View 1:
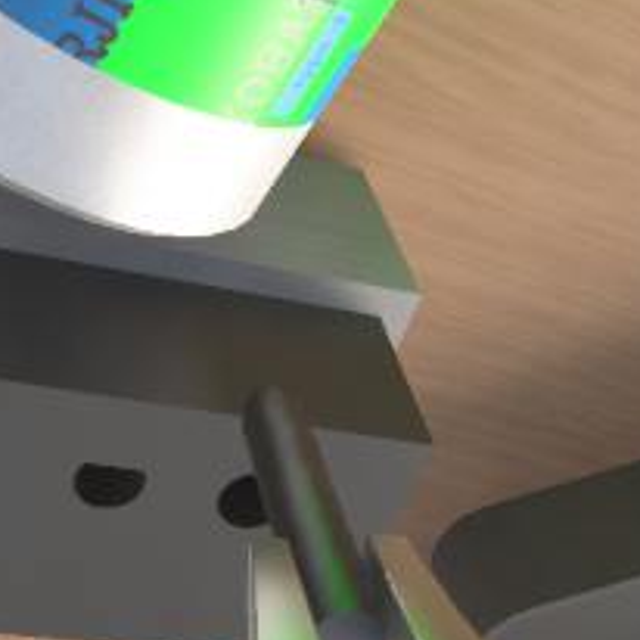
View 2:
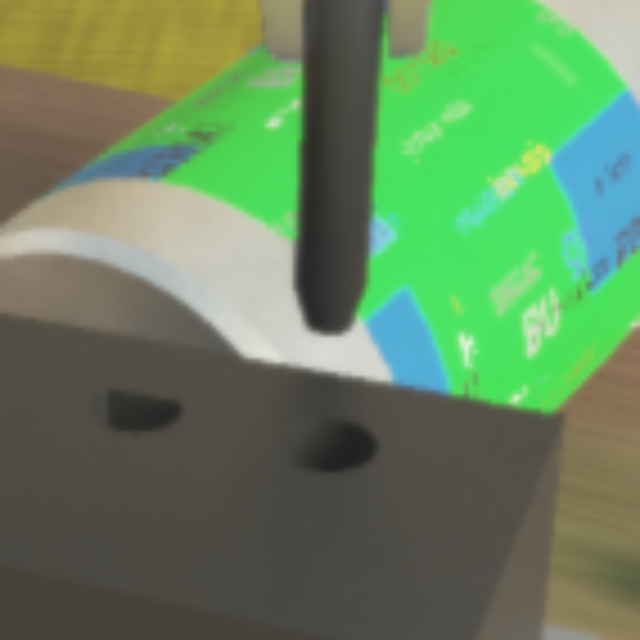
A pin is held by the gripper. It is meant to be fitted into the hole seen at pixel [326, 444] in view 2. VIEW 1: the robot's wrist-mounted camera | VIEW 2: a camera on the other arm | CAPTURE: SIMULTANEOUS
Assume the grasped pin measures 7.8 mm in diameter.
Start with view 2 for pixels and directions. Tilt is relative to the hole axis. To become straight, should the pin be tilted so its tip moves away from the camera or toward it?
It should be tilted so its tip moves away from the camera.

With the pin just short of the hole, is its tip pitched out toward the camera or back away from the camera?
Out toward the camera

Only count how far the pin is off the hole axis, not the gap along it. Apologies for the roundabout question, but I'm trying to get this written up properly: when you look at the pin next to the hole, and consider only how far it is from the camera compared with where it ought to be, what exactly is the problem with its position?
It's too far from the camera

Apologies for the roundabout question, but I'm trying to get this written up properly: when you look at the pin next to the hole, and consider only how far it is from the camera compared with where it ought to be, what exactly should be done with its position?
Move it closer to the camera
